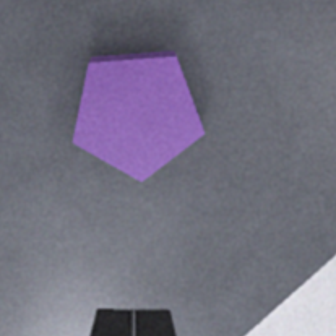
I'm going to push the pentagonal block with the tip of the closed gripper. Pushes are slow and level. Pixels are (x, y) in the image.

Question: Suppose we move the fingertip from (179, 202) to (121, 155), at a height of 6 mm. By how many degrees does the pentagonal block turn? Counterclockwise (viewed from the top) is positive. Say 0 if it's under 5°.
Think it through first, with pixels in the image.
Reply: In the image, it goes mostly left.
The center of mass is at (136, 113).
The push's line passes below the center of mass.
Pushing left, below the center of mass, turns it clockwise.
Answer: -33
